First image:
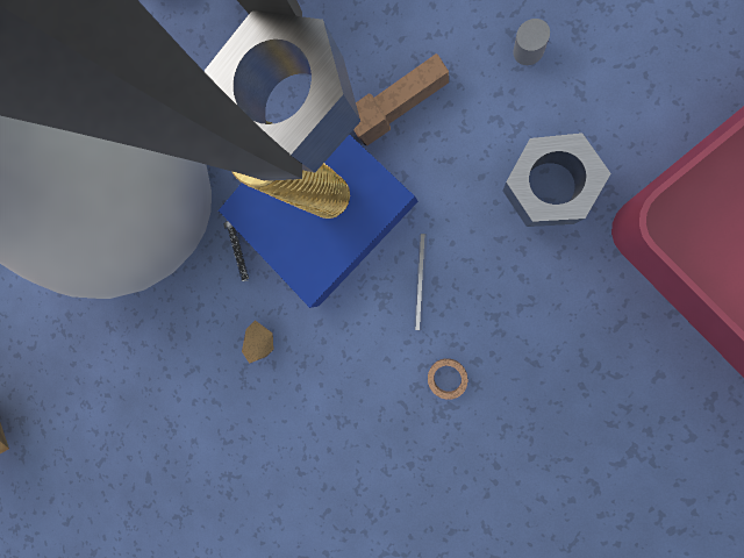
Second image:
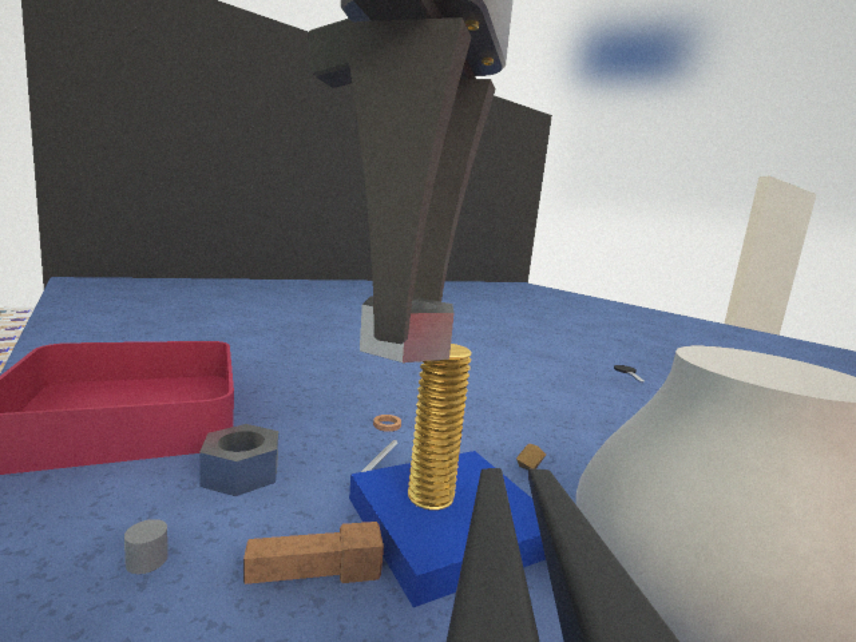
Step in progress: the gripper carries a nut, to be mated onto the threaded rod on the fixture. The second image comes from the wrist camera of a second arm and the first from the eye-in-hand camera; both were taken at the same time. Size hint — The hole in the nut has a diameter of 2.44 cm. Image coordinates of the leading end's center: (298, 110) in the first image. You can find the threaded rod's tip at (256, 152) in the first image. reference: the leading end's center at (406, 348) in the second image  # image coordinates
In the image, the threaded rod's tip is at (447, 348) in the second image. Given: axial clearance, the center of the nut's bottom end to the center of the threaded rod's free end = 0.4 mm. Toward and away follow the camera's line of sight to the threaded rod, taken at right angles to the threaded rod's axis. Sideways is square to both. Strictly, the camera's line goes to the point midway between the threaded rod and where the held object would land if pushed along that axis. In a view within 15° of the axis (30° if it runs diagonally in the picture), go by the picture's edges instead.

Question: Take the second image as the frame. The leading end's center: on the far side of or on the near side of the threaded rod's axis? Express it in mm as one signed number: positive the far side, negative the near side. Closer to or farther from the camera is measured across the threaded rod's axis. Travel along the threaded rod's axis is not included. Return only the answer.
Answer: -8.5

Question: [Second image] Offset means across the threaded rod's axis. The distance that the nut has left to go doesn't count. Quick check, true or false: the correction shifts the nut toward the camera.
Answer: False
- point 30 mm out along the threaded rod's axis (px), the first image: (202, 120)
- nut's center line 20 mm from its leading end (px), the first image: (271, 82)
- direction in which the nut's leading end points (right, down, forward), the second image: [-0.09, 0.98, 0.20]
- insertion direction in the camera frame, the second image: [-0.10, 0.97, 0.20]
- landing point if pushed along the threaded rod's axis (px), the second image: (406, 349)
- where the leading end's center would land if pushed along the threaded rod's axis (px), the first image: (299, 110)
